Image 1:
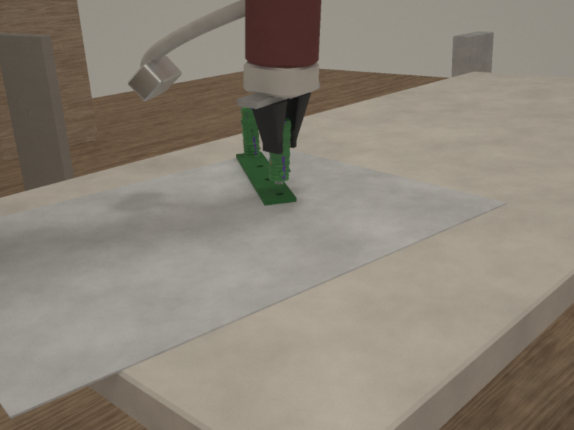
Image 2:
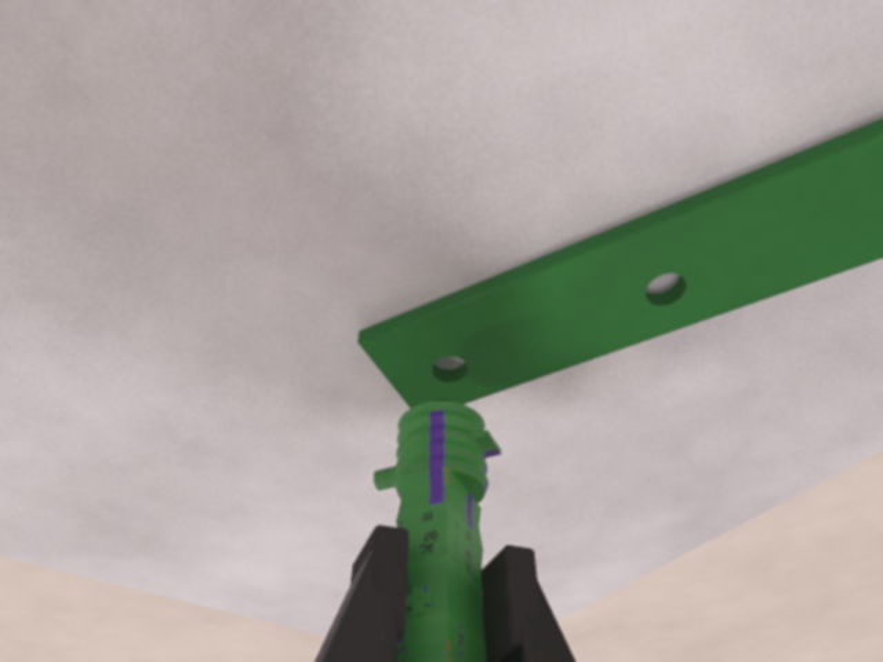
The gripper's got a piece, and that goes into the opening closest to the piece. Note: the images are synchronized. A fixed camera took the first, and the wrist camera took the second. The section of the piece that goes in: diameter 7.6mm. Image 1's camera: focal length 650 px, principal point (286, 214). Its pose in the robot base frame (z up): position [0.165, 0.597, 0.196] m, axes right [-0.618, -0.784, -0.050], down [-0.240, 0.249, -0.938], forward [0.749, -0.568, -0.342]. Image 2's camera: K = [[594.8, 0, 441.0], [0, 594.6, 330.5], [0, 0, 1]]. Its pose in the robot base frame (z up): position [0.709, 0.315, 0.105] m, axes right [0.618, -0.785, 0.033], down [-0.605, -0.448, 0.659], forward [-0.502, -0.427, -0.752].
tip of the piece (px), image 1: (278, 183)
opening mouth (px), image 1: (279, 194)
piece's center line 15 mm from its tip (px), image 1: (279, 168)
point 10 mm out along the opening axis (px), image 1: (278, 183)
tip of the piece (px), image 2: (441, 409)
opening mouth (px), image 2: (449, 369)
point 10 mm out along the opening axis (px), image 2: (451, 401)
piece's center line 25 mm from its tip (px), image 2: (441, 513)
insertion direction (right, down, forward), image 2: [-0.03, -0.66, 0.75]
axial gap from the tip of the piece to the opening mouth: 11.5 mm
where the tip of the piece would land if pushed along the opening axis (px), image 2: (439, 372)
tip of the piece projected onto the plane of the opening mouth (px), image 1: (279, 194)
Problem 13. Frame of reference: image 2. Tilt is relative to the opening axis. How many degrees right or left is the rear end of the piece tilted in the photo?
2° left.
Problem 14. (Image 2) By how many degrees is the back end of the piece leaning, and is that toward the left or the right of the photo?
2°, toward the left.
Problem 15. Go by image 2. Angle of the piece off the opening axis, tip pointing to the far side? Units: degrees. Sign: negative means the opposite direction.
-5
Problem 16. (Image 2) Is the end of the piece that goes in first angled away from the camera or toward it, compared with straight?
toward
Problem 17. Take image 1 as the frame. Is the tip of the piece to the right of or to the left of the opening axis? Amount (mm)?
0.3 mm right
